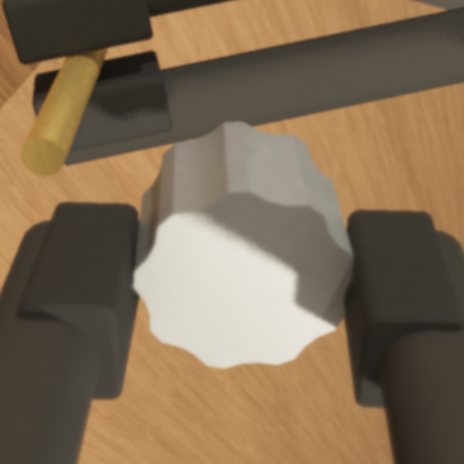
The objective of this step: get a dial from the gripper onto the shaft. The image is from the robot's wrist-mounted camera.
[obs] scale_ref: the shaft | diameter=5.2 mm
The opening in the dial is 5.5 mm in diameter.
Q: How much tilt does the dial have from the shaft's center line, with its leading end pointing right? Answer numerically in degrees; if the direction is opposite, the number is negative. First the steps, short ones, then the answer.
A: Leading end at (238, 208)
10 mm back along its center line: (242, 255)
If it were straight, that would be at (237, 255)
The difference has a component of 5.5 px right
At about 8.86 px/mm, that's 5.5 / 8.86 = 0.6 mm
Its back end leans asin(0.6 / 10) = 3° that way, so its leading end points left
Final answer: -3

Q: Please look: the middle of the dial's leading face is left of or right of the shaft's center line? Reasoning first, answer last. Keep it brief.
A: Leading end at (238, 208), shaft at (42, 157)
Gap along the axis ≈ 0.9 mm
Pushed straight on, it lands at (238, 204)
Its miss has a component of 202.0 px right
Scale that way ≈ 8.34 px/mm
Offset = 202.0 / 8.34 = 24.2 mm
Final answer: Right
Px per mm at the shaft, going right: 8.6
